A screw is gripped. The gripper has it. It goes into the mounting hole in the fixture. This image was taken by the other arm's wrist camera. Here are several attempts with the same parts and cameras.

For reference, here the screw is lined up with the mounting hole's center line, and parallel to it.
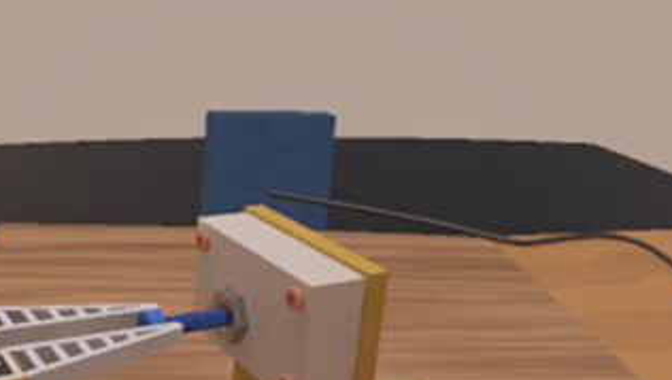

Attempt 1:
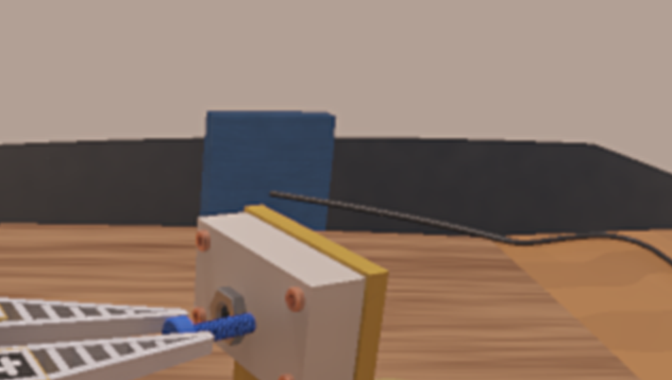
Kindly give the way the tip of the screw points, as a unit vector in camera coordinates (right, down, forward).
[0.81, -0.18, 0.57]

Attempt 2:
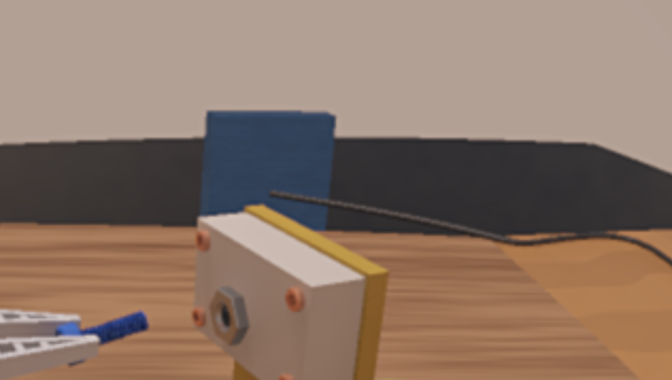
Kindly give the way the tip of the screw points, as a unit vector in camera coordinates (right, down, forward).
[0.82, -0.29, 0.49]
